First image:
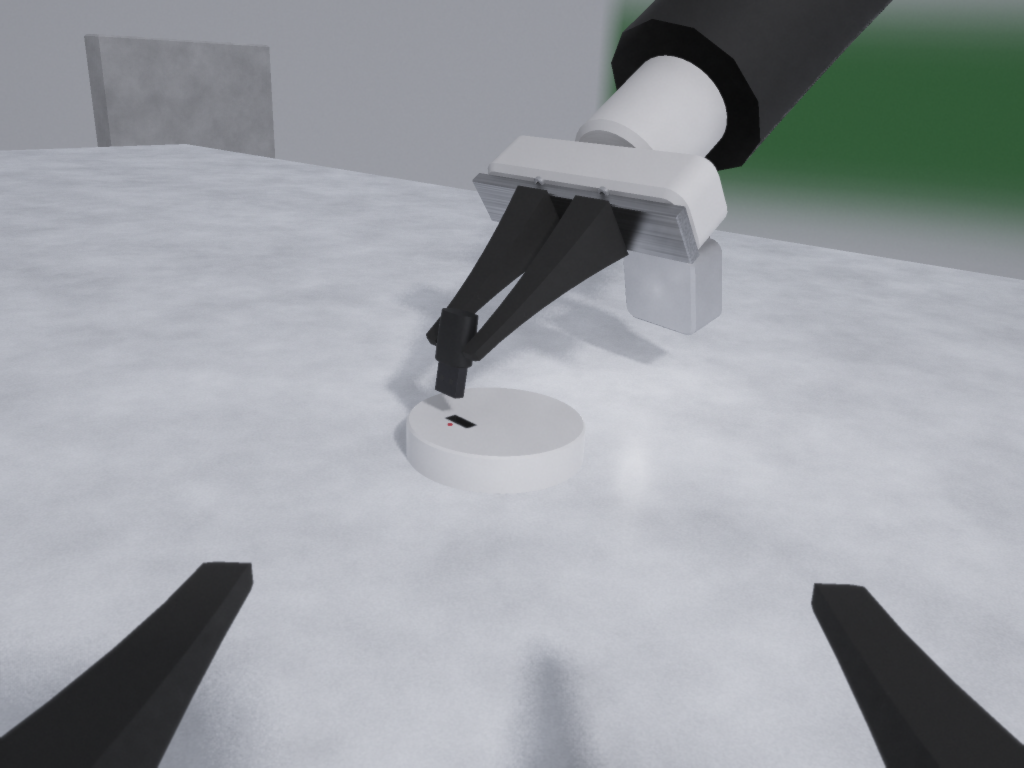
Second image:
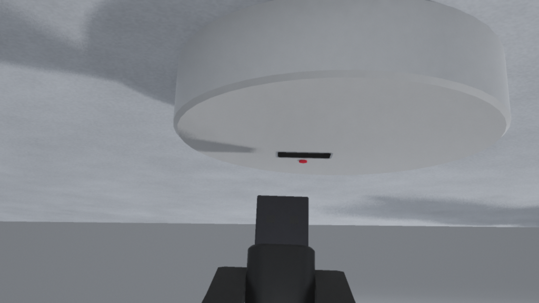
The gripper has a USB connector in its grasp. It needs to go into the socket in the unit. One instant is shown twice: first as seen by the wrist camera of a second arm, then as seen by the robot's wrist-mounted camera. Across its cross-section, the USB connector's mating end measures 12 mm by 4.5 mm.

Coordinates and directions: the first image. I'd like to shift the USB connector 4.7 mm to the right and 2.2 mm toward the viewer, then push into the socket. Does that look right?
Not yet. Swing the USB connector's tail end 6° to the left and 6° toward the viewer, pivoting on its tip. Then make that move, and push it straight in.
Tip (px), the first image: (448, 393)
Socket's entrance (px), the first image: (460, 421)
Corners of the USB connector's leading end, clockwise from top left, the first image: (434, 389), (443, 388), (463, 398), (454, 399)
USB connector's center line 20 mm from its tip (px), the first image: (456, 342)
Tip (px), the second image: (282, 198)
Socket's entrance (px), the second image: (303, 155)
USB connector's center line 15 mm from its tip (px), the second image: (280, 262)
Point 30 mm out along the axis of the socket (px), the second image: (302, 285)
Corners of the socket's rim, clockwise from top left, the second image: (277, 151), (331, 153), (329, 158), (277, 157)
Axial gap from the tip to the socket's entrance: 10.2 mm
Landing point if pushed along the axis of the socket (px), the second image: (283, 156)
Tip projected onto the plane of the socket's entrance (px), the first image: (448, 418)
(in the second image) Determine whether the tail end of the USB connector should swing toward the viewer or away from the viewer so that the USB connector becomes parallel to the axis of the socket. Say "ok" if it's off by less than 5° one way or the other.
Away
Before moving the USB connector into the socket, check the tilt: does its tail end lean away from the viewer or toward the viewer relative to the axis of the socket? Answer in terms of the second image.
Toward
